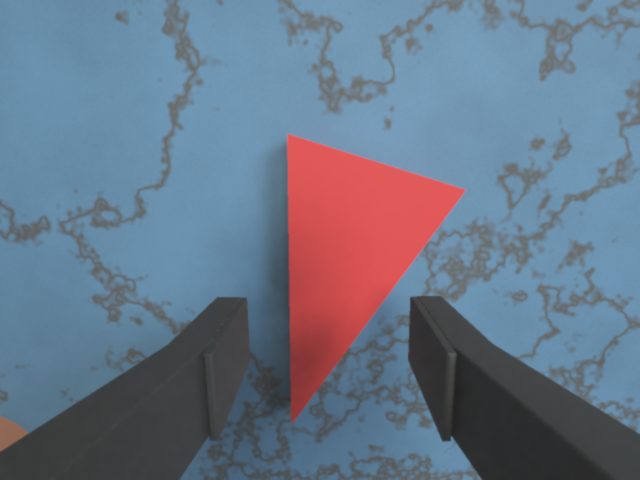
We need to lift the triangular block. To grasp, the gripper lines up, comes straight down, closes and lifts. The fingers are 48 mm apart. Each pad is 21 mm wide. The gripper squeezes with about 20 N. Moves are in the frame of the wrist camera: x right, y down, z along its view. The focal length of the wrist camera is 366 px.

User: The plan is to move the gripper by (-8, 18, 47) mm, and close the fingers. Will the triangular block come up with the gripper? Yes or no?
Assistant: Yes
